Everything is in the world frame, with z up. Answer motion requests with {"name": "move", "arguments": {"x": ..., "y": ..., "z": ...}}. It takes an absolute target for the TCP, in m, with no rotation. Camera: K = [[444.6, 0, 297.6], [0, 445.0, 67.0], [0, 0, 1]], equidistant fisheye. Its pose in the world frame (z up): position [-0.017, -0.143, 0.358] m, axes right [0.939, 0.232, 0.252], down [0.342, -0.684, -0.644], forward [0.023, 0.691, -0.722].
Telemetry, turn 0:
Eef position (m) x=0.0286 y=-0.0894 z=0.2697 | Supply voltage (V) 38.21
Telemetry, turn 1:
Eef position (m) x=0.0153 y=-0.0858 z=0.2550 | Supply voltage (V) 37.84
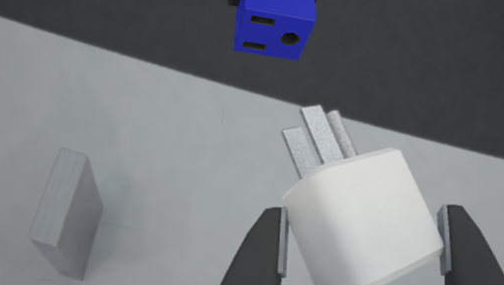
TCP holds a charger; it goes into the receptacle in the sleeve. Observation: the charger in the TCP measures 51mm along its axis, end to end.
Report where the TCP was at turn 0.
x=0.0286 y=-0.0894 z=0.2697
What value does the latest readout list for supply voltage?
37.84 V
